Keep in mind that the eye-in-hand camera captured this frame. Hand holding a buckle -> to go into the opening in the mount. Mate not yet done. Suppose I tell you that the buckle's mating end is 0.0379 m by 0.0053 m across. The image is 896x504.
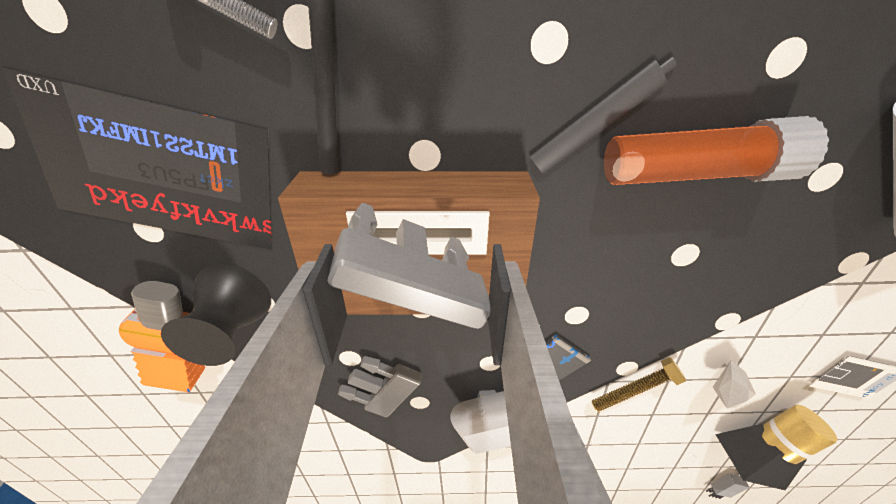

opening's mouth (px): (418, 235)
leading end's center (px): (410, 228)
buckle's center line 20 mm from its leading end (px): (413, 265)
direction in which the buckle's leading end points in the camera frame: [-0.12, -0.57, 0.81]
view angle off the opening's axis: 32°
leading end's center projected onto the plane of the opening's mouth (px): (413, 210)
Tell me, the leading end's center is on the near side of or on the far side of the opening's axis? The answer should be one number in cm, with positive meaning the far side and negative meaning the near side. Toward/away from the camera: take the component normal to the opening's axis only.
-0.94
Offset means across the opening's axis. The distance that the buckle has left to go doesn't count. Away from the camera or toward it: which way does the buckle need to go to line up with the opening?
away
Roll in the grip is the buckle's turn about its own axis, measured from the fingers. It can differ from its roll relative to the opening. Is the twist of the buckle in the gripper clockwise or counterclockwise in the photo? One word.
clockwise
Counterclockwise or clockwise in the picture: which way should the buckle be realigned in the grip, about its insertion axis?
counterclockwise
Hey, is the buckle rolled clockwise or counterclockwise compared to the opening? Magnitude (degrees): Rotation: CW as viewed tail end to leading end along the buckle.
27° clockwise
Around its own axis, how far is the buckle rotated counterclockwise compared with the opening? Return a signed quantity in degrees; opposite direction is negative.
-27
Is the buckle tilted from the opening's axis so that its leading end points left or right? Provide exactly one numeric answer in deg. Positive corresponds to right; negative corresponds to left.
-7
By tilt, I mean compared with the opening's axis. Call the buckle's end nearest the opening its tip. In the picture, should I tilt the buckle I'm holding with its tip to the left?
No
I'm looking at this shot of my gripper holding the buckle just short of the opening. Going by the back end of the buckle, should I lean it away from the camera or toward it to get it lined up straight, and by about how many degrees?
Away from the camera, 2°
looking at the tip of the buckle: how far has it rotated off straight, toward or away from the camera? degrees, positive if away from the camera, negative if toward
+2°
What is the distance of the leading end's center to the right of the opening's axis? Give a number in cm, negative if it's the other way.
-0.30
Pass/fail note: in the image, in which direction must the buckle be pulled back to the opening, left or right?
Right
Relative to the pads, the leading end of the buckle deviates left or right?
left
